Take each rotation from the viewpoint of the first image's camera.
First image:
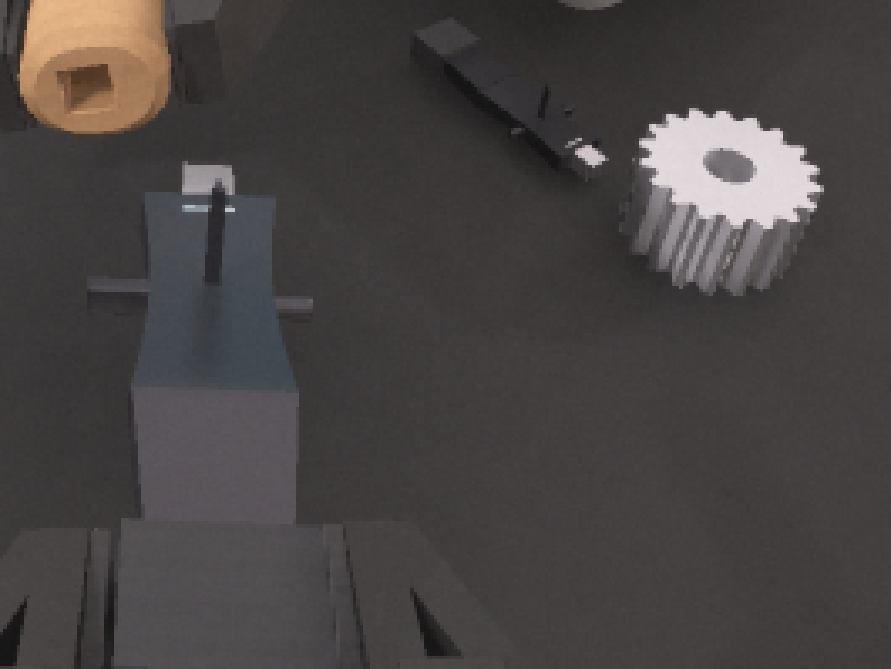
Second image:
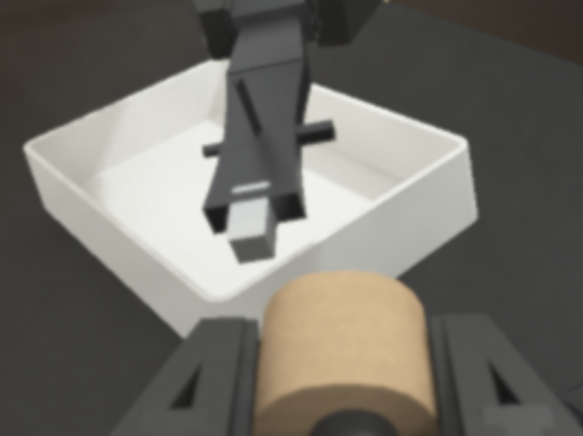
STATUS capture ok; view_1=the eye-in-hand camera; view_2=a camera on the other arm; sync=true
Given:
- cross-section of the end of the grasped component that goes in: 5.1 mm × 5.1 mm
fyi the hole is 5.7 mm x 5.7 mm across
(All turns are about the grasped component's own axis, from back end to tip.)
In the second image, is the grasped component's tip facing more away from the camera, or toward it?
toward
